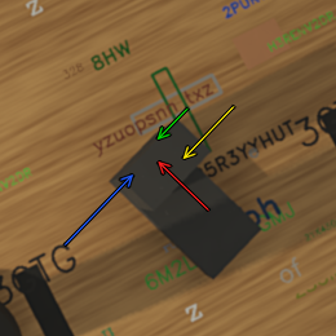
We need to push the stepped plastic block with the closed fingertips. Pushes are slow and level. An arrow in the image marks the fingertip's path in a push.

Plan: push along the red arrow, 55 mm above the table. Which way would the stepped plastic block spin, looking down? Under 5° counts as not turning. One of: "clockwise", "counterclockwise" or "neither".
neither
